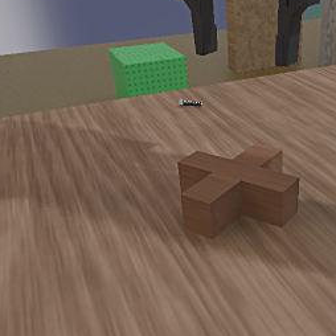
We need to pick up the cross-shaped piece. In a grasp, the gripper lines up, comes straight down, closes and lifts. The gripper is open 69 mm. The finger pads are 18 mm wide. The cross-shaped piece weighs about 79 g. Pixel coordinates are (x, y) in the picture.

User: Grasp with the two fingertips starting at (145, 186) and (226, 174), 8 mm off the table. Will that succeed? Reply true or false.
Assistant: false
